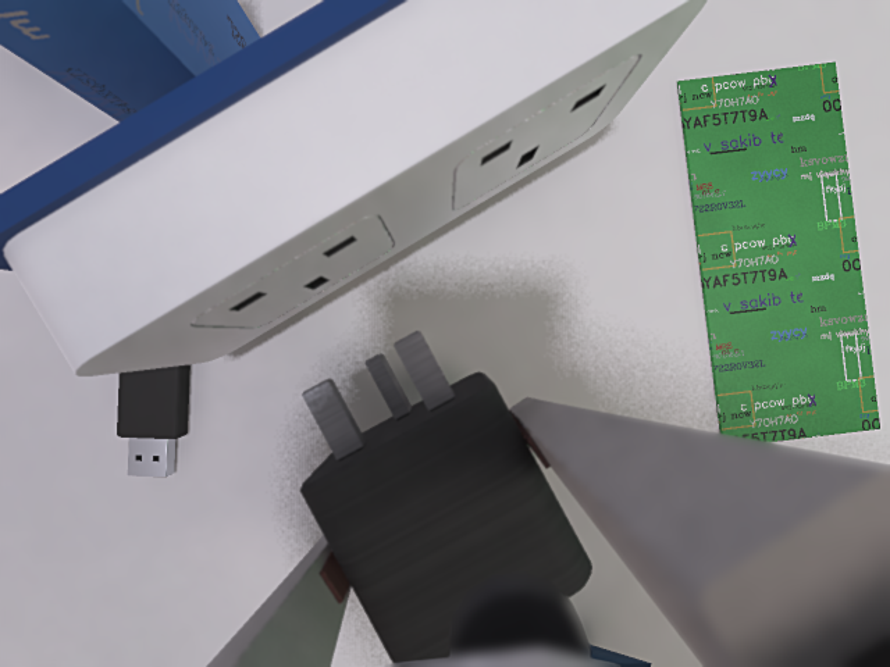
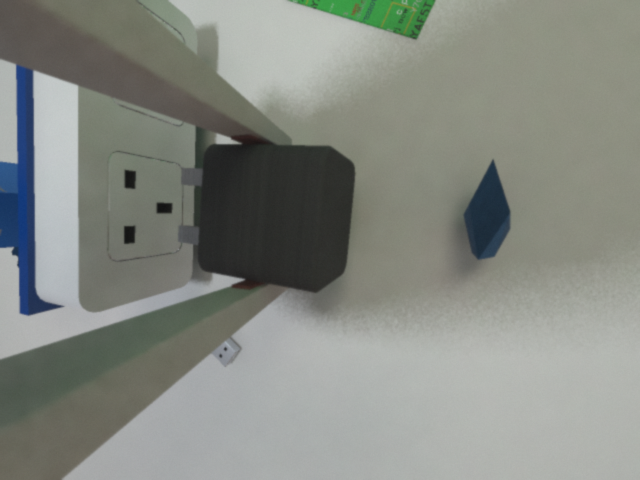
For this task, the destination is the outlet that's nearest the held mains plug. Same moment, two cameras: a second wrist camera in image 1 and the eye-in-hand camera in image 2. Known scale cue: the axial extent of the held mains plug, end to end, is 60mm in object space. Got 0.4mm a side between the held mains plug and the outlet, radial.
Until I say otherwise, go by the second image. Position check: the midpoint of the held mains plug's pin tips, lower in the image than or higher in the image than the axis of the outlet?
Higher
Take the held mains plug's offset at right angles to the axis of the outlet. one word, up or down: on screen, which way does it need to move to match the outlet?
down
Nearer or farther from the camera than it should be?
farther
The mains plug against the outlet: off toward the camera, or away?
away
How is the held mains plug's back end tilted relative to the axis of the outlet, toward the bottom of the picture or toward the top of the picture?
Down
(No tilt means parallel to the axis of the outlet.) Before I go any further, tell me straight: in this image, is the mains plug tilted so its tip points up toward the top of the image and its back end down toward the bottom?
Yes
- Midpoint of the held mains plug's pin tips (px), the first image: (368, 358)
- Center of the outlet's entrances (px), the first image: (307, 279)
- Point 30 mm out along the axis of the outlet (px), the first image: (376, 393)
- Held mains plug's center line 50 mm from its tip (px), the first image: (469, 545)
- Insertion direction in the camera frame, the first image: [-0.51, -0.86, 0.00]
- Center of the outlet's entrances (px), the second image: (150, 207)
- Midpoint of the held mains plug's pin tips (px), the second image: (199, 205)
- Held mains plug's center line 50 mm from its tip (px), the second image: (311, 217)
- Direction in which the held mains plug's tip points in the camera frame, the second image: [-0.93, -0.11, 0.34]
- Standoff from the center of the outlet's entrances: 22 mm
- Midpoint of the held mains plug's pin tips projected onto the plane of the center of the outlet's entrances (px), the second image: (159, 203)
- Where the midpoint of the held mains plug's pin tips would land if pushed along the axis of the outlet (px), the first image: (320, 277)
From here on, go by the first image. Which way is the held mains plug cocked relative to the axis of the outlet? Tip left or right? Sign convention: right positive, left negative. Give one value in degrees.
3
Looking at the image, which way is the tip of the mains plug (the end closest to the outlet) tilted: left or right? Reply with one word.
right
